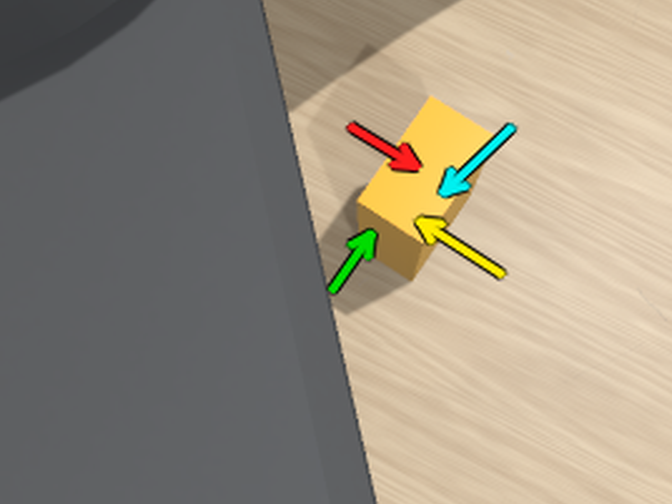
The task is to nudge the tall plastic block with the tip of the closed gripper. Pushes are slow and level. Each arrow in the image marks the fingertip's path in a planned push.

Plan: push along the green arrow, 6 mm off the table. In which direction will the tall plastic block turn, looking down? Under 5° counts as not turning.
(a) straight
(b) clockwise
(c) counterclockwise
b
